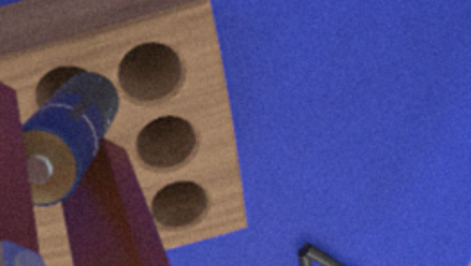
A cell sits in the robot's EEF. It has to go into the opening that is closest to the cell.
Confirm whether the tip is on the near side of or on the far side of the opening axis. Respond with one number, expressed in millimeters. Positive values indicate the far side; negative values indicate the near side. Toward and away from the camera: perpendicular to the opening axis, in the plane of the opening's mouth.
-4.3
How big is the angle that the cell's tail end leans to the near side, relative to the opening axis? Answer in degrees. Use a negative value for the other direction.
16.9
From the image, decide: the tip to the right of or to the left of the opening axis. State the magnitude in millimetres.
right, 5.4 mm
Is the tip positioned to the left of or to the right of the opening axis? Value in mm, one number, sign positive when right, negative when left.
5.4
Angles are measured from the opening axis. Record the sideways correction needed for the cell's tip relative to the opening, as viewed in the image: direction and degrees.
Left, 12.4°
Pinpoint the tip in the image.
(89, 101)
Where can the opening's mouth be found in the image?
(67, 96)
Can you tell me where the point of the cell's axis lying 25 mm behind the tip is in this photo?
(68, 128)
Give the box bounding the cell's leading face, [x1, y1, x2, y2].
[60, 71, 119, 130]
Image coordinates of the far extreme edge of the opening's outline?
(71, 124)
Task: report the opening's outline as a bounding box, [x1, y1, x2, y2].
[35, 67, 99, 124]
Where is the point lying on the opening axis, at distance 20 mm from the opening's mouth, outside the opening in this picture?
(71, 137)
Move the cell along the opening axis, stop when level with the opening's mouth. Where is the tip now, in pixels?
(86, 78)
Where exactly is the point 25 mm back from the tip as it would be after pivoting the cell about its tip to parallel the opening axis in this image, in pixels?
(99, 158)
